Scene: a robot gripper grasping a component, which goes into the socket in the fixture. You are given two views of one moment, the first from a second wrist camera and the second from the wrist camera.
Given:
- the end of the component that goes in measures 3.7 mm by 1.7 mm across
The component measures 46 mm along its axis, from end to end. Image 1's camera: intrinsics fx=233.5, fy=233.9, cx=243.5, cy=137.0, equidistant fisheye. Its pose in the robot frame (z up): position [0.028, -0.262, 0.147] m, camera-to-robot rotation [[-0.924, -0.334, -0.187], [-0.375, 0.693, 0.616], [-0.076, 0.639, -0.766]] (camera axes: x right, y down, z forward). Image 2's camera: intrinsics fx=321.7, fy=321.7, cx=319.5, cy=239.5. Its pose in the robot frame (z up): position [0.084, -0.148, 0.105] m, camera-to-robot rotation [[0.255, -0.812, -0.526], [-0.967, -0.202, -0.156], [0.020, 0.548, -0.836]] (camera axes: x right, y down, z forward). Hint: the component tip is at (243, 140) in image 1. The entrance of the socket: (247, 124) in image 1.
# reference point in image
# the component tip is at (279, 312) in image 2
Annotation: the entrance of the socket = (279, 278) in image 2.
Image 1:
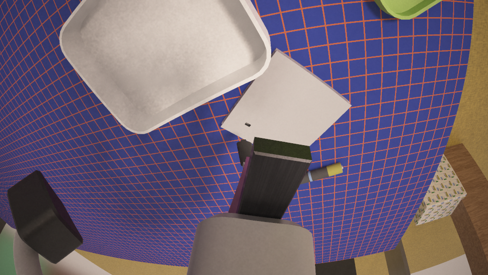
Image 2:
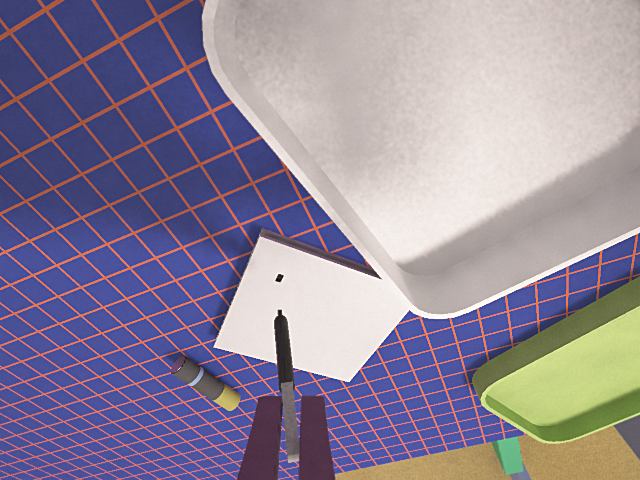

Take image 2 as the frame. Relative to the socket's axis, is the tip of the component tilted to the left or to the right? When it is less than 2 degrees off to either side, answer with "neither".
left

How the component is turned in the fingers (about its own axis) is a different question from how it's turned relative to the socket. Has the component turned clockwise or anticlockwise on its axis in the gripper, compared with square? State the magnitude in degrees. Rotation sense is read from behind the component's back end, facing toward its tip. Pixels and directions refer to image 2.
Hard to tell from this view: probably between 9 degrees clockwise and 27 degrees anticlockwise. A closer look or another angle would help.

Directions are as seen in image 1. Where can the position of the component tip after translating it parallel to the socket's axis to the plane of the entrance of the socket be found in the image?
(245, 122)

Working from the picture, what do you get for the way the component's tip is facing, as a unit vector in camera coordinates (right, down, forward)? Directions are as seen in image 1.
[-0.14, -0.53, 0.83]

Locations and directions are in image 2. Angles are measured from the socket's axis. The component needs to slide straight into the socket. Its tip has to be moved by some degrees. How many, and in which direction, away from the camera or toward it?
10 degrees, away from the camera.

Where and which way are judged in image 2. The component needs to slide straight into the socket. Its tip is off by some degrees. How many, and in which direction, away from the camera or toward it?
10 degrees, toward the camera.

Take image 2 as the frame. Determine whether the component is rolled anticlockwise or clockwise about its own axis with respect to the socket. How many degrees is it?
Hard to tell from this view: somewhere between 7 degrees clockwise and 29 degrees anticlockwise. I'd look again from closer, or from another side.

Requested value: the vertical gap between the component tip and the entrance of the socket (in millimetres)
21.8

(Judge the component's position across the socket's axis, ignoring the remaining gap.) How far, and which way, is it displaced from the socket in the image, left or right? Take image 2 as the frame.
1.8 mm right

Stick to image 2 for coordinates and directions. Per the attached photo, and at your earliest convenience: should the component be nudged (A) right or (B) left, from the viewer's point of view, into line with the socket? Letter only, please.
B

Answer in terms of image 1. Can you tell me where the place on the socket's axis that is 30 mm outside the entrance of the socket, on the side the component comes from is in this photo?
(245, 150)

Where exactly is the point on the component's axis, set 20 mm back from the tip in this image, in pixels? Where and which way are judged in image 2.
(284, 364)

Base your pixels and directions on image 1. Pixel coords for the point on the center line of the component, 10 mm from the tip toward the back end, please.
(245, 148)

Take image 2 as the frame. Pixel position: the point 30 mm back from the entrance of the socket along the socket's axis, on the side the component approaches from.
(272, 333)

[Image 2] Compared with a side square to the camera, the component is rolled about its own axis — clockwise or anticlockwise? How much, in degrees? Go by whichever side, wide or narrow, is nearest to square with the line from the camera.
Hard to tell from this view: somewhere between 13 degrees clockwise and 23 degrees anticlockwise. A closer look or another angle would help.

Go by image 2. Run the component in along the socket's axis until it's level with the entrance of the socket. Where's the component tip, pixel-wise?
(284, 274)

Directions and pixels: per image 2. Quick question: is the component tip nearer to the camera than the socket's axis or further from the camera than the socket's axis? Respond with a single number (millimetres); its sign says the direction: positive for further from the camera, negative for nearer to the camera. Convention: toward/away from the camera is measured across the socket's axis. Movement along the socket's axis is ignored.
-2.4

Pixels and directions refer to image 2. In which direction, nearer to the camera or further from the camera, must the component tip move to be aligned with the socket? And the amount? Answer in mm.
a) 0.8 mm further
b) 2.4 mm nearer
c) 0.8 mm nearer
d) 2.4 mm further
d

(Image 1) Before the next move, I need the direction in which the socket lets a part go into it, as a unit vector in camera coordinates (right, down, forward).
[0.08, -0.64, 0.77]

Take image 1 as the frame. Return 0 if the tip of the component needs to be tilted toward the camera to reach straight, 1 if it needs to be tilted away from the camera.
0

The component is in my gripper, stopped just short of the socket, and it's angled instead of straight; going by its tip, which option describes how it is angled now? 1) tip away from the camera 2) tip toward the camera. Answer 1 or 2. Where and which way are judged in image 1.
1
